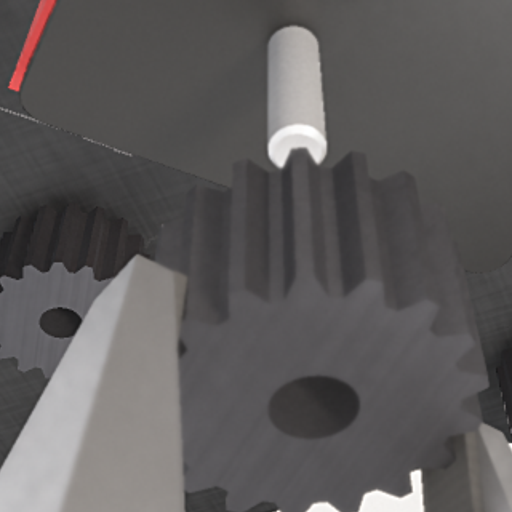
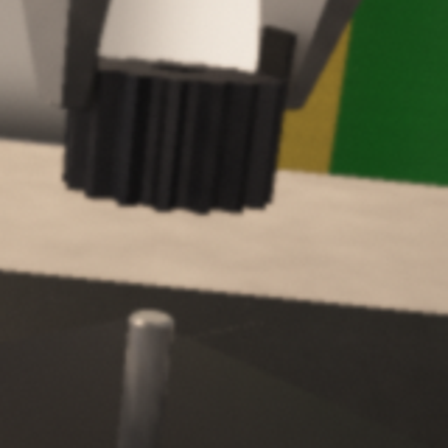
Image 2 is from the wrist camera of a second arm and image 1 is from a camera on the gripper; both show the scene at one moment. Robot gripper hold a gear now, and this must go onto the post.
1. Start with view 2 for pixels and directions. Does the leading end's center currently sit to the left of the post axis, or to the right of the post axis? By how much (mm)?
0.5 mm right
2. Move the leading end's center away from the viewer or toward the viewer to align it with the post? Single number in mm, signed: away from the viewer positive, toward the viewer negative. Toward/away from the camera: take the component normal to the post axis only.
-0.4
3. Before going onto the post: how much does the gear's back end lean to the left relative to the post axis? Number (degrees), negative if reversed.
0
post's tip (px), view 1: [297, 152]
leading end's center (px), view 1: [307, 270]
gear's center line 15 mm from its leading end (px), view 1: [311, 354]
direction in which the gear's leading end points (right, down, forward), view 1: [-0.10, -0.51, 0.86]
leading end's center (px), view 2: [167, 190]
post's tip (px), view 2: [151, 316]
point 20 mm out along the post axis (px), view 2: [161, 221]
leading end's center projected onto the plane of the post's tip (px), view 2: [154, 316]
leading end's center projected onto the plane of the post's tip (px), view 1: [301, 154]
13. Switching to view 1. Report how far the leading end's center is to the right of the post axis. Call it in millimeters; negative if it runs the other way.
0.6
